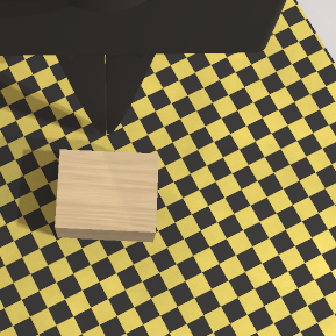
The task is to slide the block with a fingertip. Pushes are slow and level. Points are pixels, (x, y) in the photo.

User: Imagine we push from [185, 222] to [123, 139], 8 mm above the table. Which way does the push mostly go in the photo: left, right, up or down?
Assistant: up

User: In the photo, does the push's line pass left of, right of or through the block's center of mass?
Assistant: Right of it

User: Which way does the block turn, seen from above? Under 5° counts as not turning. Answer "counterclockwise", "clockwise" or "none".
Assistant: counterclockwise
